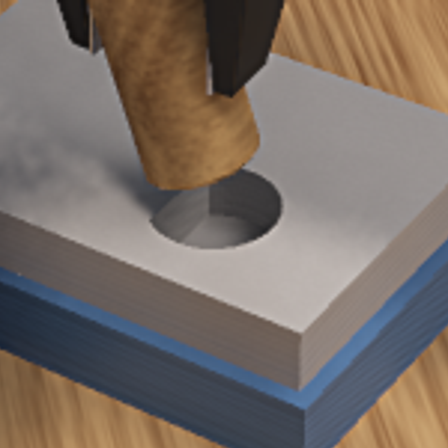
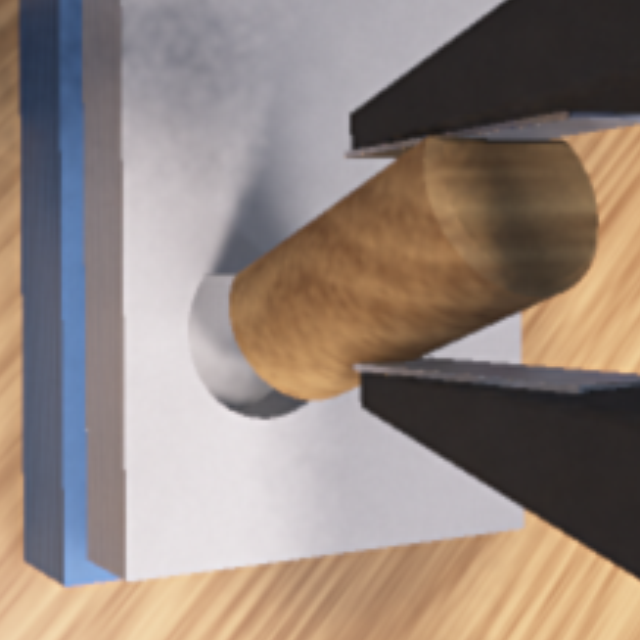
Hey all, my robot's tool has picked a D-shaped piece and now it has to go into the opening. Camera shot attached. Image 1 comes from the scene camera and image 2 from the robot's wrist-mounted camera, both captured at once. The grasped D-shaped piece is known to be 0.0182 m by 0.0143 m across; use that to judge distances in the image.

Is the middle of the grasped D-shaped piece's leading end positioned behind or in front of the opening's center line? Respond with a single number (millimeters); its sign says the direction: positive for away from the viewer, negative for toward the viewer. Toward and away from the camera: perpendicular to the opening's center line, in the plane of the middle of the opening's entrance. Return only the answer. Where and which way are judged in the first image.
-0.4
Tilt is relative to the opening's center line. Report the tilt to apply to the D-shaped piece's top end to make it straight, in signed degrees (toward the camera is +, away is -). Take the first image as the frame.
+10°
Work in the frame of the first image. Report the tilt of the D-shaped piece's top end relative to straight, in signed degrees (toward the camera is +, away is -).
-10°
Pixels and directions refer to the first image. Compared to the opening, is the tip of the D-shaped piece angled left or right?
Right.
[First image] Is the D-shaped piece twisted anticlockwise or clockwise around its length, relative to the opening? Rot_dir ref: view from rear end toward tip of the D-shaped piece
anticlockwise
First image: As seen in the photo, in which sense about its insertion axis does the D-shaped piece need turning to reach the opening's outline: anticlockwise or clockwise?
clockwise
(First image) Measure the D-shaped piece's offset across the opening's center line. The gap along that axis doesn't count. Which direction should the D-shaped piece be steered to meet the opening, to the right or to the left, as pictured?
It should be steered to the right.
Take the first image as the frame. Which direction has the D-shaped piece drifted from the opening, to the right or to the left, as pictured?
It has drifted to the left.
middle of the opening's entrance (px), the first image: (214, 206)
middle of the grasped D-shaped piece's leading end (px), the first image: (203, 162)
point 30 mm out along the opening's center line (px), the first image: (214, 39)
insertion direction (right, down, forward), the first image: [0.07, 0.66, 0.75]
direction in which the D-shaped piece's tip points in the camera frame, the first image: [0.33, 0.76, 0.57]
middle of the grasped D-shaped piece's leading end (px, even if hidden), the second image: (298, 321)
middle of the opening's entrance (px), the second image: (267, 329)
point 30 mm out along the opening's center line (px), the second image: (434, 339)
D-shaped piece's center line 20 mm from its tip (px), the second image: (405, 258)
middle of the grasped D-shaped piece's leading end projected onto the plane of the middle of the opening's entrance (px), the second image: (257, 319)
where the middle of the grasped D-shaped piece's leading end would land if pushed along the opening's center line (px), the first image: (203, 208)
